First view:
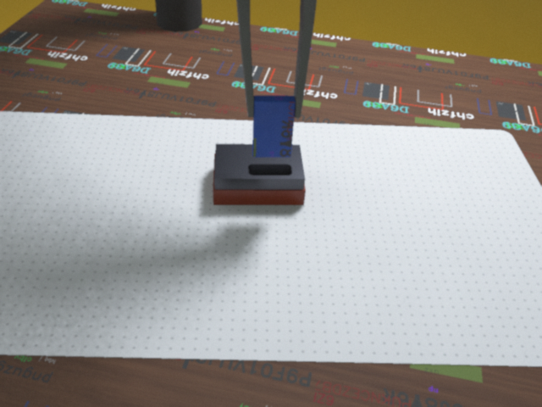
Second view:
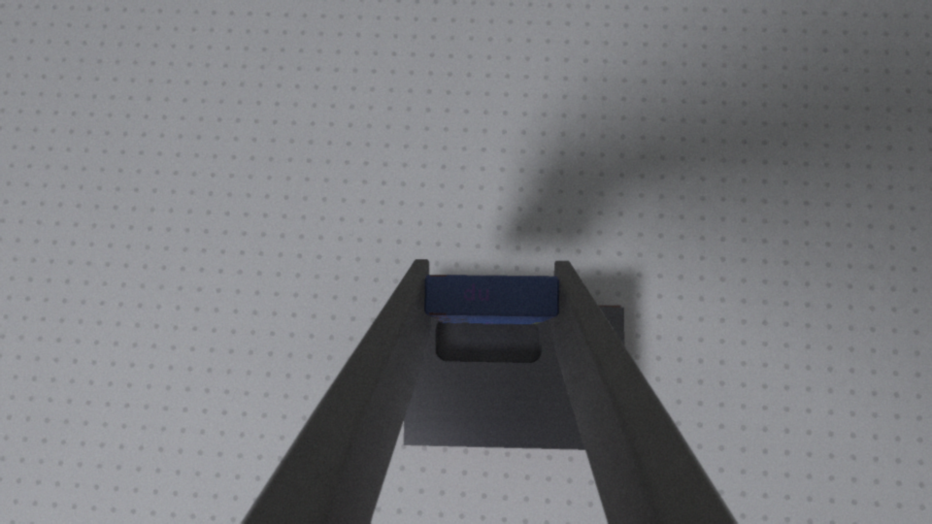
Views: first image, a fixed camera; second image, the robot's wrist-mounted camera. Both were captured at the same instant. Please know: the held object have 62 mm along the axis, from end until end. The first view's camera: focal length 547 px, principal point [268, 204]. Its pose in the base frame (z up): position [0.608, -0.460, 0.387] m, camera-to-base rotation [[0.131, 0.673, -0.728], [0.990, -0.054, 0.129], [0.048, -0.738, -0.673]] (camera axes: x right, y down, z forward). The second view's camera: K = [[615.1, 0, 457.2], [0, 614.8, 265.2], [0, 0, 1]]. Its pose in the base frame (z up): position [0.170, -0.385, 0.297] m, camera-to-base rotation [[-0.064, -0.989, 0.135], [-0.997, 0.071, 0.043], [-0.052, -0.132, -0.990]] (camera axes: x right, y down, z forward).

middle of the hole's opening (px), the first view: [270, 169]
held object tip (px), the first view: [271, 154]
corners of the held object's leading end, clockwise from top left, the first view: [252, 150], [289, 150], [290, 157], [253, 157]
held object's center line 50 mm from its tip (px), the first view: [273, 110]
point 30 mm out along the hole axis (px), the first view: [271, 146]
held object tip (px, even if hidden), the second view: [489, 308]
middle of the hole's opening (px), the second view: [488, 339]
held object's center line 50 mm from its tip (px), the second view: [491, 298]
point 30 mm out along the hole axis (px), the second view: [488, 338]
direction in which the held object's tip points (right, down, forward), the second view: [0.04, 0.13, 0.99]
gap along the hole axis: 28.8 mm
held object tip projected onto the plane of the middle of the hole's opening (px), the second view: [489, 312]
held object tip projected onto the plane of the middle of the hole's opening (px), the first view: [270, 176]
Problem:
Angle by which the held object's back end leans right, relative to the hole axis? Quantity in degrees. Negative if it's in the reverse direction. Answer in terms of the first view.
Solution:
0
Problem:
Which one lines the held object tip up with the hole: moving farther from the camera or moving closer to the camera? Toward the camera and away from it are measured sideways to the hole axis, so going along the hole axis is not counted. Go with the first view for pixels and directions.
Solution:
farther
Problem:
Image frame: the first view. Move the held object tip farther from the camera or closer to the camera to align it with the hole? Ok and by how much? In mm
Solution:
farther, 11.5 mm
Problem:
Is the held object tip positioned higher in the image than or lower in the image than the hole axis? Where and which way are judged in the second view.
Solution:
higher
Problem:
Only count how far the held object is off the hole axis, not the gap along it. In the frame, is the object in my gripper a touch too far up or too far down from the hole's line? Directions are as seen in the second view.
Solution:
up
